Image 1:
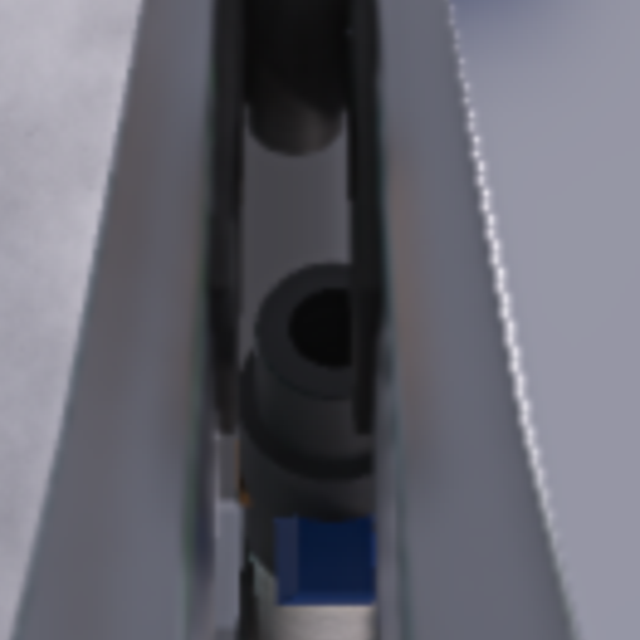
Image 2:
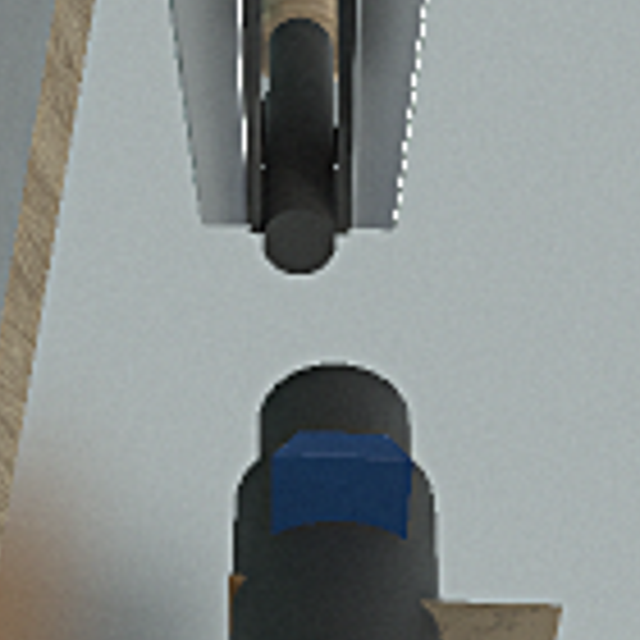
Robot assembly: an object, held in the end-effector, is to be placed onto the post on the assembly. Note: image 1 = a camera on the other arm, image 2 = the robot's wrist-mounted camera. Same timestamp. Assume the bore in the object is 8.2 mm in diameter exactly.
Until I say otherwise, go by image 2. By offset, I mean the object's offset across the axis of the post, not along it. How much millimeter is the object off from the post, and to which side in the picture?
3 mm to the right
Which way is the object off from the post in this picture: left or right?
right
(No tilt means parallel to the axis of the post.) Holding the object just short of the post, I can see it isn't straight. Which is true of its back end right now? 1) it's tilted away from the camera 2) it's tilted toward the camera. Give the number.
1
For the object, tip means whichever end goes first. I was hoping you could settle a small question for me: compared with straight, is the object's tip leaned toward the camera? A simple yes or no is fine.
Yes
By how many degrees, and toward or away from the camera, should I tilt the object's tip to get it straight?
2.3 degrees, away from the camera.
